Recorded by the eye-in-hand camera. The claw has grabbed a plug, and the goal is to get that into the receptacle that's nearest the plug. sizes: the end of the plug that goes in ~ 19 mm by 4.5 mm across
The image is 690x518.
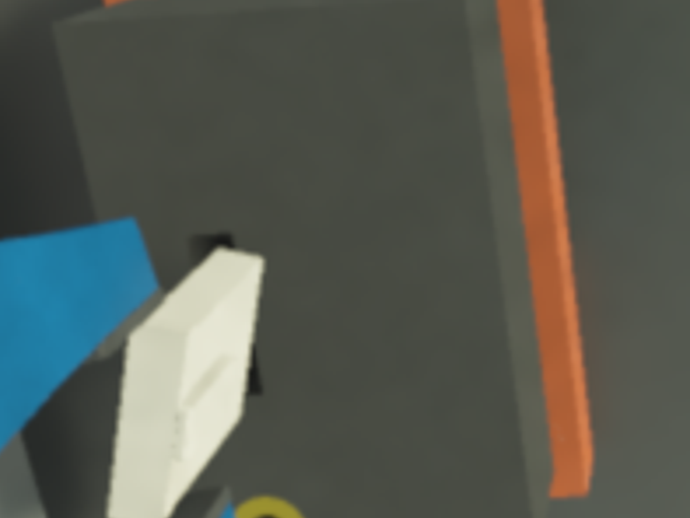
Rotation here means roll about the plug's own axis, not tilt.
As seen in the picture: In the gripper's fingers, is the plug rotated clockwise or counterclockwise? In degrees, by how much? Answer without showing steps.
clockwise, 23.9°
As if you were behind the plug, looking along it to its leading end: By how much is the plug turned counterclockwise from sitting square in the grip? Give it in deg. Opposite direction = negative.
-23.9
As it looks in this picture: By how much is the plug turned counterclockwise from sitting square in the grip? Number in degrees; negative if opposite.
-23.9
